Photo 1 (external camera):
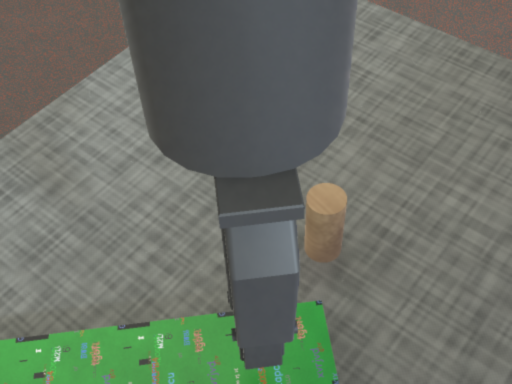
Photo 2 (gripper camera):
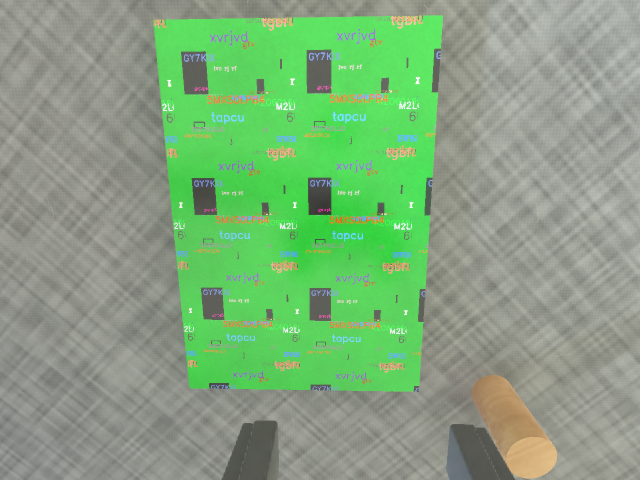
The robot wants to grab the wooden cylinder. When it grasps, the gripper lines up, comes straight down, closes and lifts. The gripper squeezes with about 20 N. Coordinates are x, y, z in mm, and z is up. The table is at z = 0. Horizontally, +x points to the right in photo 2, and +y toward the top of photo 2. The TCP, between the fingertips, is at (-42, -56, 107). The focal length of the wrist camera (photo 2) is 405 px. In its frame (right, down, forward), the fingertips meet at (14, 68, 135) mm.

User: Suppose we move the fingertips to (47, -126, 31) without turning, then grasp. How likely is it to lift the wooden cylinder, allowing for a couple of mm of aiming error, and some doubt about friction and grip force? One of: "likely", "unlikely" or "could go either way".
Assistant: could go either way
